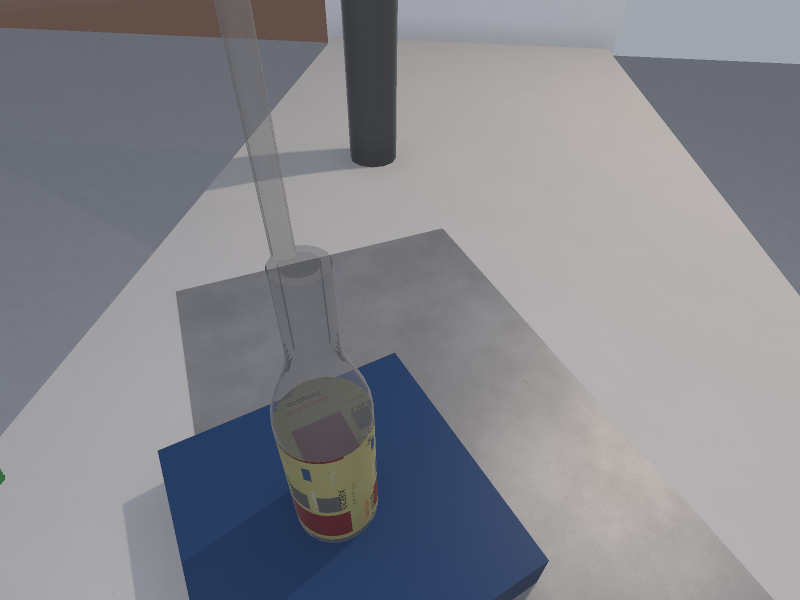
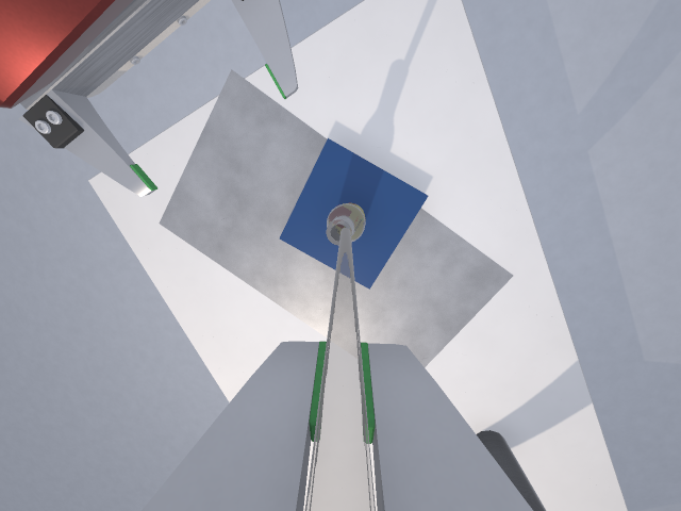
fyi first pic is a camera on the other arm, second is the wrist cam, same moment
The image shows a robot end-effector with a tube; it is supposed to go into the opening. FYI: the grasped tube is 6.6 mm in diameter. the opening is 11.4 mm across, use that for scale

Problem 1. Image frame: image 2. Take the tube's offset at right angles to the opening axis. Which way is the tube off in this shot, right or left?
It's off to the right.
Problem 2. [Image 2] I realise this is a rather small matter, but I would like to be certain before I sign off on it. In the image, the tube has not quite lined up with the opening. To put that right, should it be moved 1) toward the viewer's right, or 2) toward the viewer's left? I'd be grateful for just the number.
2
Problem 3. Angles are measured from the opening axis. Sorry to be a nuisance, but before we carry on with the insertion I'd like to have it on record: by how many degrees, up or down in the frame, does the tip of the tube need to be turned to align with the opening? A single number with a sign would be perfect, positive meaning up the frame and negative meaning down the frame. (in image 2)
-3°
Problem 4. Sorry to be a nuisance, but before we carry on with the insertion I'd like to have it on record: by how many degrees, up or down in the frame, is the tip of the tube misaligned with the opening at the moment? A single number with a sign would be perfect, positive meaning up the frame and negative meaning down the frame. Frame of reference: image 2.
+3°
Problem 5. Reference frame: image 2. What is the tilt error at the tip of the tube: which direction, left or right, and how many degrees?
Left, 4°
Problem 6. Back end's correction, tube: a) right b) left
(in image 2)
b
